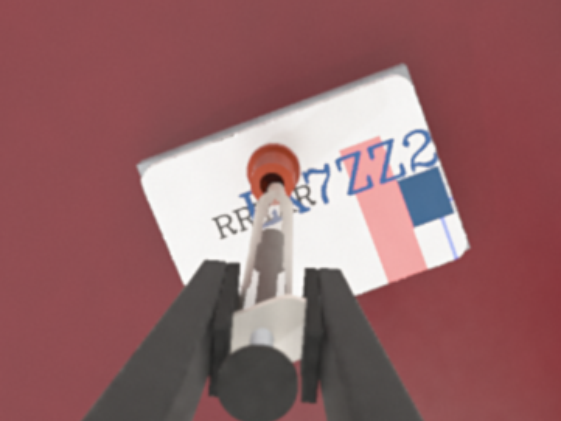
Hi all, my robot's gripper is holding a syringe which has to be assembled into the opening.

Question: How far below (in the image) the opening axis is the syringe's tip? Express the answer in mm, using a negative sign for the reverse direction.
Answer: -1.1
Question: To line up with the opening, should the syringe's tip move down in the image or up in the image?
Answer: Down
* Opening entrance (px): (271, 184)
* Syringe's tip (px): (276, 191)
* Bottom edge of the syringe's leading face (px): (276, 199)
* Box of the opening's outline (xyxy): [259, 172, 284, 197]
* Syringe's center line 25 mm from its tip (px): (273, 216)
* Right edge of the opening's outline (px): (284, 184)
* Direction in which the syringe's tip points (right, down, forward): [-0.02, -0.18, 0.98]
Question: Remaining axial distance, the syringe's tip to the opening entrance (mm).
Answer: Unclear when looking along the axis: about 0 to 22 mm. A side view would help.
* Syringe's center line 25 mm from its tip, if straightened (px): (274, 216)
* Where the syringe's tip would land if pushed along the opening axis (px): (277, 180)
